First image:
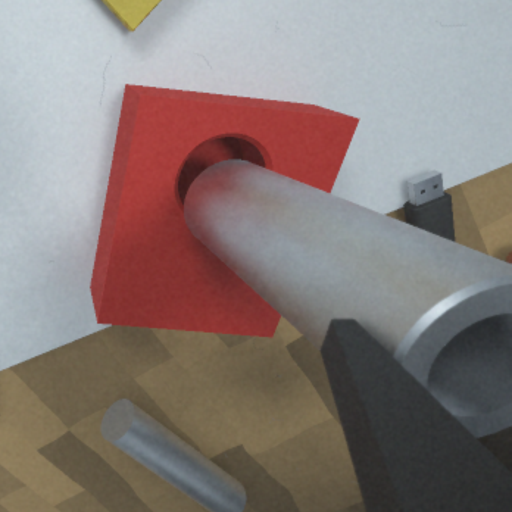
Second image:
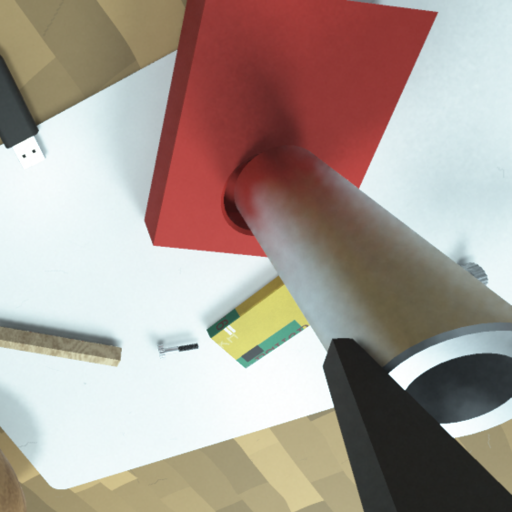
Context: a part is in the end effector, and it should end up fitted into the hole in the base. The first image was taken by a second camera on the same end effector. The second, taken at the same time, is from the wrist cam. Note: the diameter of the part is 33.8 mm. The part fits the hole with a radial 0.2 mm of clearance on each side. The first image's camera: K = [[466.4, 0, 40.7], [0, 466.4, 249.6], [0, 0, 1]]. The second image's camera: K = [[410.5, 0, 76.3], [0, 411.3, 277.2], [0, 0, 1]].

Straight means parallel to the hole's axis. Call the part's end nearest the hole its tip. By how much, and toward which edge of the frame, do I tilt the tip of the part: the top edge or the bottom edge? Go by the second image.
5.4° toward the bottom edge
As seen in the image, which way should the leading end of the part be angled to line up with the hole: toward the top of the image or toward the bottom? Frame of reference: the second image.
bottom
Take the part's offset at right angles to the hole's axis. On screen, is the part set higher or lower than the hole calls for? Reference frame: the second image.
higher
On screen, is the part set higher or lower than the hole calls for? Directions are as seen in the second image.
higher
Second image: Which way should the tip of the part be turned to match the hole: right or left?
Left
